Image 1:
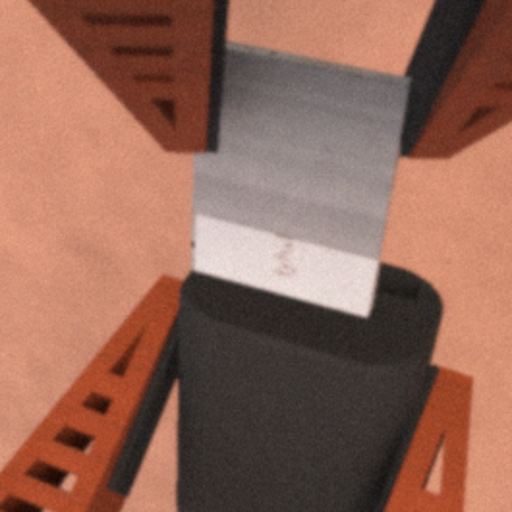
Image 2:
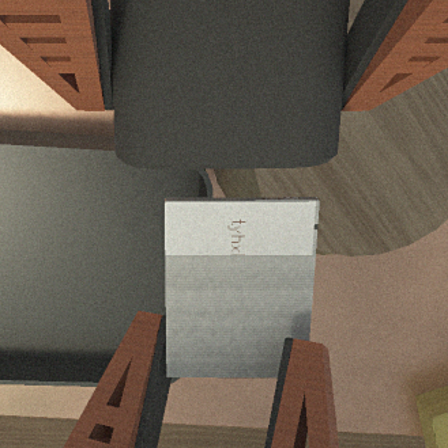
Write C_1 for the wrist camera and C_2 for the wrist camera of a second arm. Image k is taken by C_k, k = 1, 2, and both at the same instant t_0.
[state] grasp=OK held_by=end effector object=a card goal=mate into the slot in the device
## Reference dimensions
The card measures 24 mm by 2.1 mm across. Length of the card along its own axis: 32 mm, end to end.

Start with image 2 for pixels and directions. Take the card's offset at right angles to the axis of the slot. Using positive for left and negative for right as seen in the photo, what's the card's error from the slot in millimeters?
-4.1 mm
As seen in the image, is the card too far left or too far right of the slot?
Too far right
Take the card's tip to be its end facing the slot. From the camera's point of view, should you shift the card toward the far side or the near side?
The far side
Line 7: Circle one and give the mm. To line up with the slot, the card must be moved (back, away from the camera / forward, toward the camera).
Back, away from the camera, 13.7 mm
